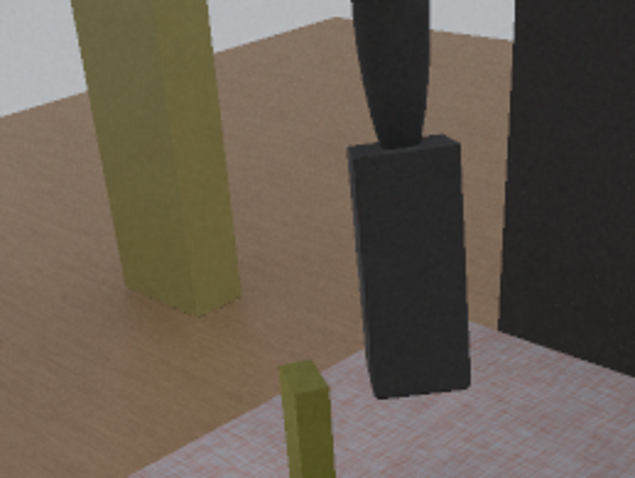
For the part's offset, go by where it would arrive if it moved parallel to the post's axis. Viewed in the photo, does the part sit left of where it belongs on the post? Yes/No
No
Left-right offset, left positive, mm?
-10.0 mm
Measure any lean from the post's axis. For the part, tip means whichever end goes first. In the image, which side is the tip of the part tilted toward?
Right
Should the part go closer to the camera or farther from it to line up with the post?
Farther
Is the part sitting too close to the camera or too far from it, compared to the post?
Too close
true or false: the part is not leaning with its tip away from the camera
true
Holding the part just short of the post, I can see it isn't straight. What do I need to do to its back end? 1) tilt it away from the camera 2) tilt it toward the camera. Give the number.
2
